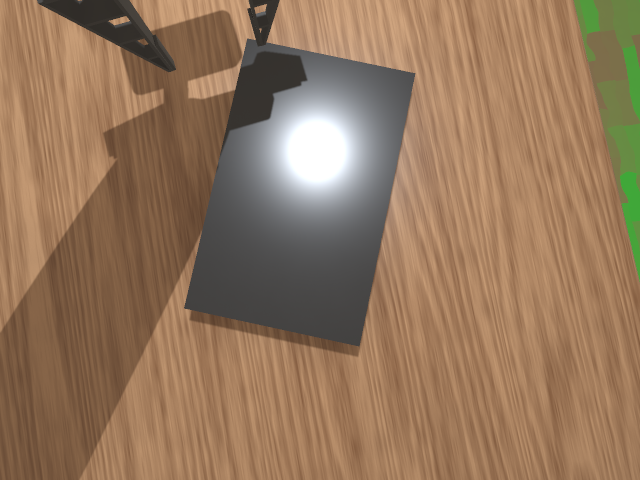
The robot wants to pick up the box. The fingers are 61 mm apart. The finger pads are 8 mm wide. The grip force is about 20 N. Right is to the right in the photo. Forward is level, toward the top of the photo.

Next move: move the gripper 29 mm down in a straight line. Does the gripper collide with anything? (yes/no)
yes
